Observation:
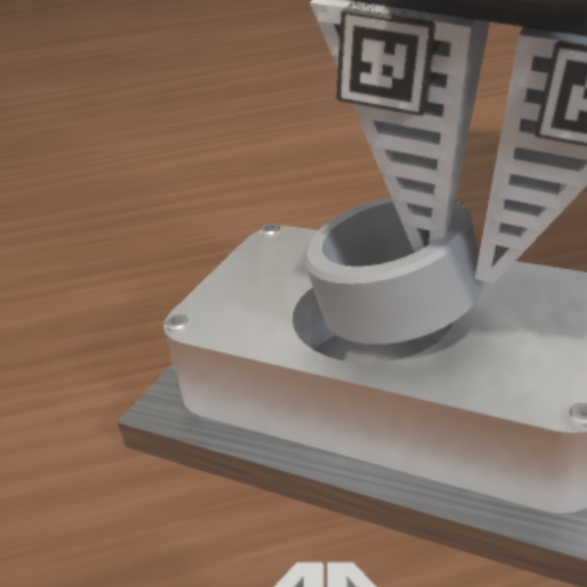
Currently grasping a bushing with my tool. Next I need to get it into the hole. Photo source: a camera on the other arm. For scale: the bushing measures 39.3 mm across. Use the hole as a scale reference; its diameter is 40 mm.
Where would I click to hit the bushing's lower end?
(401, 294)
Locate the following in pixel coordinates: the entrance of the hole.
(373, 311)
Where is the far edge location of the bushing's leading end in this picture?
(399, 254)
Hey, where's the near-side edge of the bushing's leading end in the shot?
(404, 340)
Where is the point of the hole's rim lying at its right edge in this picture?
(454, 307)
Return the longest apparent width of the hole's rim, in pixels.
162 px
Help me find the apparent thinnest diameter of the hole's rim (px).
94 px
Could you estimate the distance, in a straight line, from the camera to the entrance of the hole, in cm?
19.1 cm
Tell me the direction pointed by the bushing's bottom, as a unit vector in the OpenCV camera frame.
[0.28, 0.80, 0.53]
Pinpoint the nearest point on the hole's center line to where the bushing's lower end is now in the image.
(371, 292)
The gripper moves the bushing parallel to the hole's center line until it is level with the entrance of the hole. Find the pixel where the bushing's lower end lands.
(402, 313)
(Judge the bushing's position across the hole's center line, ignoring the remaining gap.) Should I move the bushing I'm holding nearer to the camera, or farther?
I should move it farther.
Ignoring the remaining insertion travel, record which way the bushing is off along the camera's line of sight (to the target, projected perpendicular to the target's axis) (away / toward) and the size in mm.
Toward, 1.2 mm
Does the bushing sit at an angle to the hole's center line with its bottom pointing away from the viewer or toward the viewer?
Toward
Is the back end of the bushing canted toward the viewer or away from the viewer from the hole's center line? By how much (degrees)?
Away, 3°
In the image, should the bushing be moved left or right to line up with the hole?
Left
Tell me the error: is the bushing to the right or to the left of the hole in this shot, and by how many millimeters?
To the right, 7.2 millimeters
